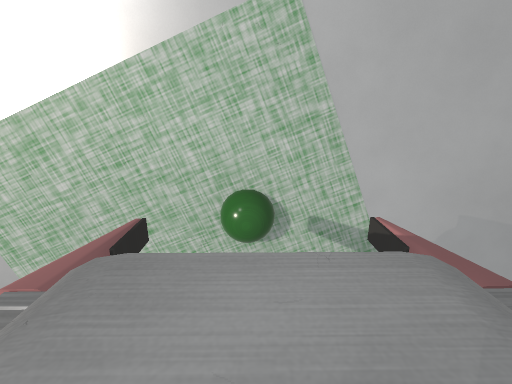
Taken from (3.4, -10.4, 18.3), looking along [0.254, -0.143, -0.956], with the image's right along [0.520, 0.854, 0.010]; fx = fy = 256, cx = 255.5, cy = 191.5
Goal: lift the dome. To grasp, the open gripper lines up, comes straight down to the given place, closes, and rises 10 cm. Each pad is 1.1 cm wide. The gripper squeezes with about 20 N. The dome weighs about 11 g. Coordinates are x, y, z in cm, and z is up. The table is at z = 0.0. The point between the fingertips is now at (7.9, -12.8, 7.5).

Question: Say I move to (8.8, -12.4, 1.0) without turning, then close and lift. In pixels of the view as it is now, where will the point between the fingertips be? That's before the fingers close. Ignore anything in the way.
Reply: (269, 196)

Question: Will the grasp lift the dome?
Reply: No
